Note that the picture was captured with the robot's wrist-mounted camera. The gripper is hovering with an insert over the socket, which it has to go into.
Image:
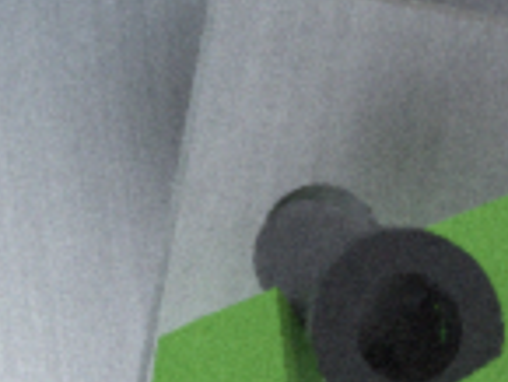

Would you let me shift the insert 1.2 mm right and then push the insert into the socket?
Not yet. Swing the insert's rear end 8° left and 2° up in the image, pivoting on its tip. Then make that move, and guide it straight in.
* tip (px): x=309, y=258
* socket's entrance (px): x=321, y=247
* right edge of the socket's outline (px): x=384, y=248
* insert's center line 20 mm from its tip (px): x=367, y=299
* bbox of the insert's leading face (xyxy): [253, 200, 364, 316]
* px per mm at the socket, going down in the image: 14.7

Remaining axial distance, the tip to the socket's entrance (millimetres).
Can't tell exactly when looking along the axis: about 11 to 29 mm. A look from the side would settle it.
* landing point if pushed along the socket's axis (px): x=305, y=241
